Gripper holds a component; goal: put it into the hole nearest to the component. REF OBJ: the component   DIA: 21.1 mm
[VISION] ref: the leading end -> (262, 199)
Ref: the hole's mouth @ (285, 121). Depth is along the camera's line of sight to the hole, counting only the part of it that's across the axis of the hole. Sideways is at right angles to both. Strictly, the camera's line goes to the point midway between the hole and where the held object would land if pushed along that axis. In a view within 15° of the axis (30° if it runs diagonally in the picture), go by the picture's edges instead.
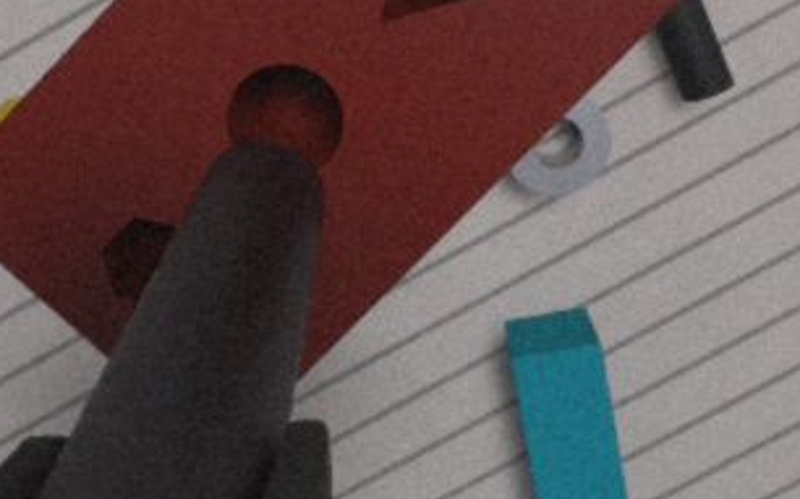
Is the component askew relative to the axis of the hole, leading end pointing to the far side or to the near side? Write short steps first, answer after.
If it were straight, the component would be seen about 20° from end-on
It's seen about 24° from end-on
Its tail end leans 24 - 20 = 4° to the far side, so its leading end points to the near side
=> Near side

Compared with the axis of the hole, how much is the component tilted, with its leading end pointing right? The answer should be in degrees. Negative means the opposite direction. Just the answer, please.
-4

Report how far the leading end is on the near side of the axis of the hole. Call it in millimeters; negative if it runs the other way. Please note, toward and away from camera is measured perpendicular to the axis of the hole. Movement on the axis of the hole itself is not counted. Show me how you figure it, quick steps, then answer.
Leading end at (262, 199), hole at (285, 121)
Gap along the axis ≈ 30.0 mm
Pushed straight in, it lands at (287, 154)
Its miss has a component of 27.4 px to the far side
Scale that way ≈ 4.92 px/mm
Offset = 27.4 / 4.92 = 5.6 mm
=> -5.6

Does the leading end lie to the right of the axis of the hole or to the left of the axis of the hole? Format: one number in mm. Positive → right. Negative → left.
+3.6

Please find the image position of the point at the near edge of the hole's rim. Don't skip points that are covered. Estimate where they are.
(314, 71)

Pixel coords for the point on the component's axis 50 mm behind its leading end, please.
(205, 372)

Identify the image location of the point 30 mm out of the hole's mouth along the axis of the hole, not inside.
(259, 161)

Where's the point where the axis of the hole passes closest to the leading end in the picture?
(259, 161)

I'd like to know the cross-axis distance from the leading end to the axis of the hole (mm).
6.6 mm
